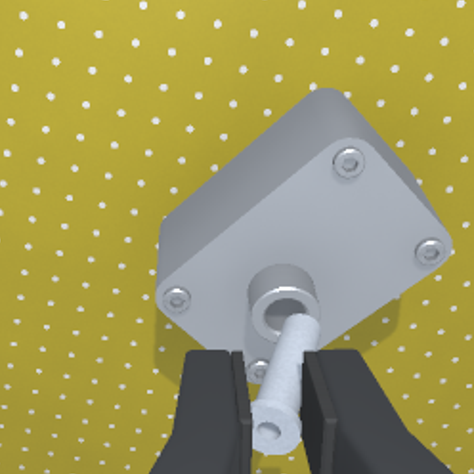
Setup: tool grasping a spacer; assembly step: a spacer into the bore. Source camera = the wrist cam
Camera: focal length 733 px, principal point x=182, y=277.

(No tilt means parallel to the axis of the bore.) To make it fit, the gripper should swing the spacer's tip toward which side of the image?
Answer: Left
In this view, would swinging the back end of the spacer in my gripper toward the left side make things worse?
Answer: Yes
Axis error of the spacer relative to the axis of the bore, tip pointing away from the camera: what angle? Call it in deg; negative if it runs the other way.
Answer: 6
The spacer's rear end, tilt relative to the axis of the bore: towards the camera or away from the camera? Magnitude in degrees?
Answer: towards, 6°
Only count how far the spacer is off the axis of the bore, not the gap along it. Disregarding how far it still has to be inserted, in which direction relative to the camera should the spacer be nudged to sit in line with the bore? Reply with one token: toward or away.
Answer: away
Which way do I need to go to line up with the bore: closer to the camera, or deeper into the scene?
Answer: Deeper into the scene.
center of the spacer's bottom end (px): x=301, y=330
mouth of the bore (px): x=285, y=317
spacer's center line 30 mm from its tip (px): x=271, y=422
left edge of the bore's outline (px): x=265, y=321
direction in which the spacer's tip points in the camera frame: [0.31, -0.49, 0.82]
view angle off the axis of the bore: 37°
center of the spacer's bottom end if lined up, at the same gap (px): x=289, y=338
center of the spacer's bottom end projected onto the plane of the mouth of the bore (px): x=297, y=309
